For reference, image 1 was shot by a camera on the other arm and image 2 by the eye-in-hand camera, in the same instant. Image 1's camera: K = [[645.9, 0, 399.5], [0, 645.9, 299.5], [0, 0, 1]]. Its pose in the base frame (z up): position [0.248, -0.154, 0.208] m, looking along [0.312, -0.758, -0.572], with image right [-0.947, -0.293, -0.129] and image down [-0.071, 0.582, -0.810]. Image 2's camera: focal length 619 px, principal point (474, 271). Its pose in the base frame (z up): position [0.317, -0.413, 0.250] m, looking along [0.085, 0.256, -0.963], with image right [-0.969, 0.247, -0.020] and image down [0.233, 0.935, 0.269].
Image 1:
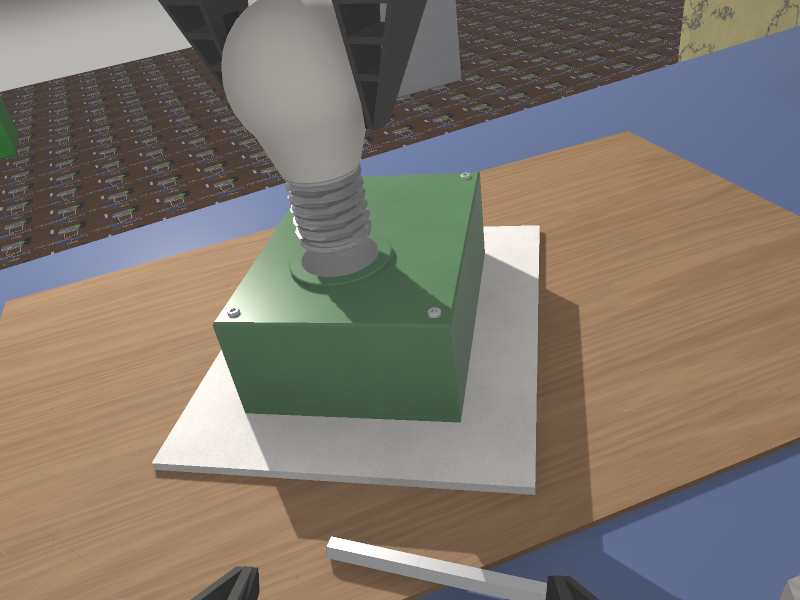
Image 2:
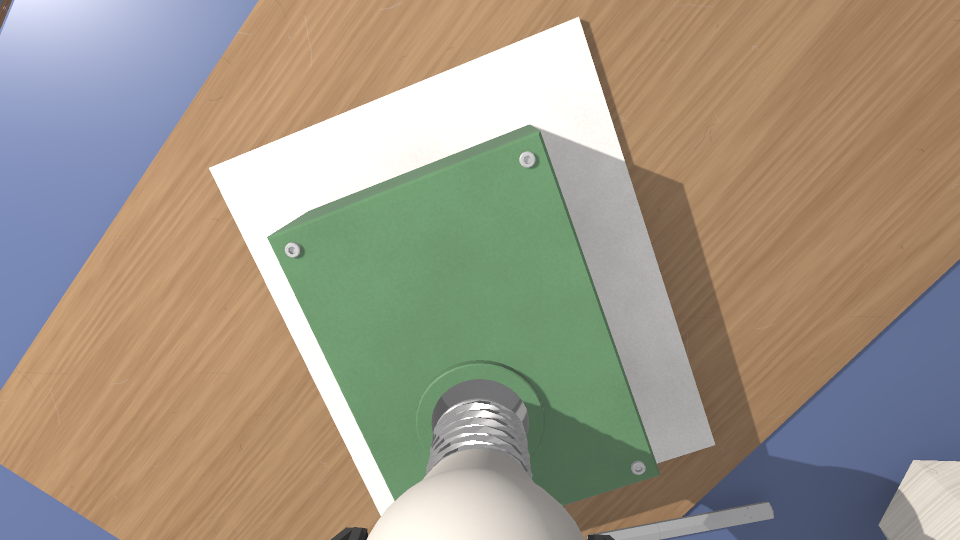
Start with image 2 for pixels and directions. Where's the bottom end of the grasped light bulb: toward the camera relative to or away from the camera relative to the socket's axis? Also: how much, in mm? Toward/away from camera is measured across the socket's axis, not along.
0.1 mm away
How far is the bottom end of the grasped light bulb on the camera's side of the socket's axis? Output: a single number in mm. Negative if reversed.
-0.1
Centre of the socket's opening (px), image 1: (340, 254)
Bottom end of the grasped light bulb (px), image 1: (335, 235)
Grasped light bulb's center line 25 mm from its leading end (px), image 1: (321, 167)
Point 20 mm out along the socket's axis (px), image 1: (329, 203)
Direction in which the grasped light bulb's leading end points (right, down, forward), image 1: [0.13, 0.81, 0.57]
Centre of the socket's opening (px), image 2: (480, 423)
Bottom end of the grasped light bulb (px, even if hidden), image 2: (479, 439)
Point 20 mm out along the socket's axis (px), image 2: (479, 464)
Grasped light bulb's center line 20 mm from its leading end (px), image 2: (478, 483)
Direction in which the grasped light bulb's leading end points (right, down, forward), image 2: [0.02, -0.27, 0.96]
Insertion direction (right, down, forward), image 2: [0.02, -0.27, 0.96]
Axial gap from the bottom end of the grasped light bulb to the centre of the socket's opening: 7.9 mm
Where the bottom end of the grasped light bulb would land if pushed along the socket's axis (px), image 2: (479, 424)
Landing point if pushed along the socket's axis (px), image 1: (339, 255)
